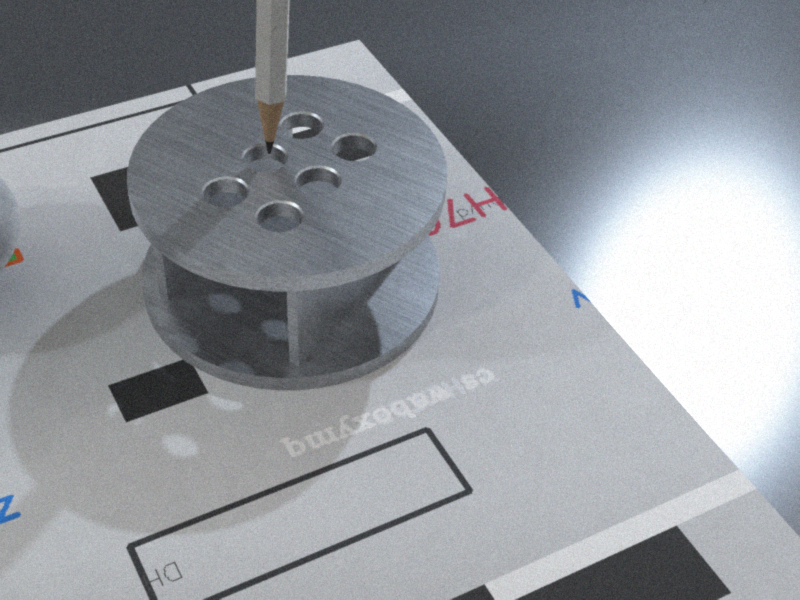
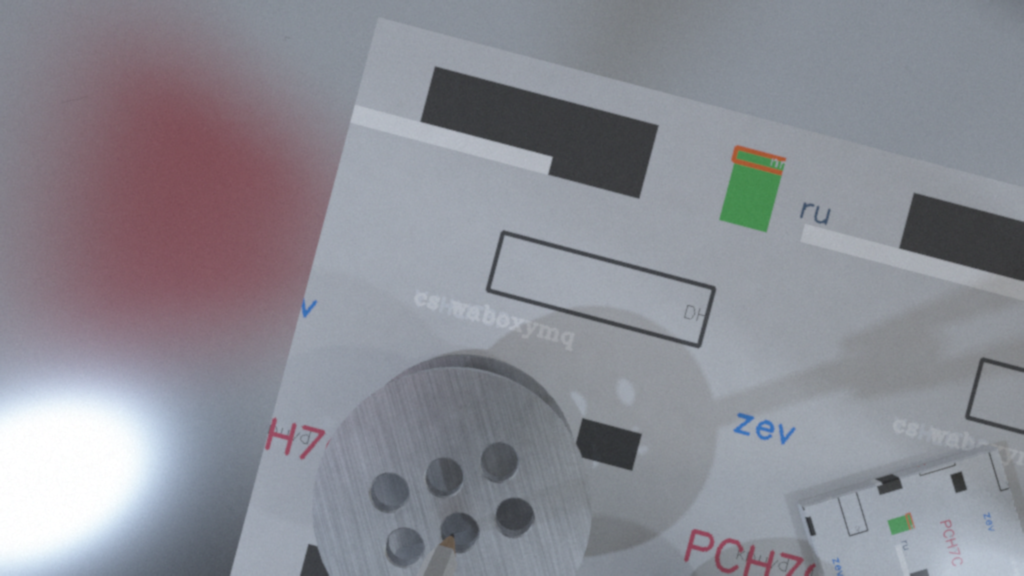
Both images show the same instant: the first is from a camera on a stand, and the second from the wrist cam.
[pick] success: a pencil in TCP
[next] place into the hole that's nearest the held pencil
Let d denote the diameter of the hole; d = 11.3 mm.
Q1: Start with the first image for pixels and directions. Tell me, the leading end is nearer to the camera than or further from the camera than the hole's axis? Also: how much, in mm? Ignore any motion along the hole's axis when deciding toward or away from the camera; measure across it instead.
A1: further, 1.5 mm
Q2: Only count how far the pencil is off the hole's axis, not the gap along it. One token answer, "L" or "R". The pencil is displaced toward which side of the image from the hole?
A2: R
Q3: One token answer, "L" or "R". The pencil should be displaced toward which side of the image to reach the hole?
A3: L
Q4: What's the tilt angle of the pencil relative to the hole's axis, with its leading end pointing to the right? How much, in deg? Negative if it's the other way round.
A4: -3
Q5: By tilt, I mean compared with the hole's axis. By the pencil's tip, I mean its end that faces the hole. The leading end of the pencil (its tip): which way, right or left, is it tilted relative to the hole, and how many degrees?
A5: Left, 3°
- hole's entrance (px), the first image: (264, 157)
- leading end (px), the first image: (269, 152)
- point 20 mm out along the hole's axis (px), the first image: (261, 94)
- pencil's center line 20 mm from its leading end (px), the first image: (270, 89)
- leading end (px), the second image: (452, 534)
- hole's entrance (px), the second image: (459, 532)
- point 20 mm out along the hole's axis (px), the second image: (452, 562)
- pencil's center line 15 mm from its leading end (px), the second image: (443, 555)
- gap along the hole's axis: 0.2 mm
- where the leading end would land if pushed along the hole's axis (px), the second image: (452, 534)
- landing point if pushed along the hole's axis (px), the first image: (269, 153)
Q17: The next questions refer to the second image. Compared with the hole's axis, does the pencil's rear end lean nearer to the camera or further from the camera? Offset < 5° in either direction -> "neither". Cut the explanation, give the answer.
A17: neither
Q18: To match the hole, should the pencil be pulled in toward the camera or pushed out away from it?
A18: Pulled in
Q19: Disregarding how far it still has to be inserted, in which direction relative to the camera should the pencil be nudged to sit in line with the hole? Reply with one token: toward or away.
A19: toward
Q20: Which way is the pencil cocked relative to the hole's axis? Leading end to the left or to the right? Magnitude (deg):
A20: right, 4°
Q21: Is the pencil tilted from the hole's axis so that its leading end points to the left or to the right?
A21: right
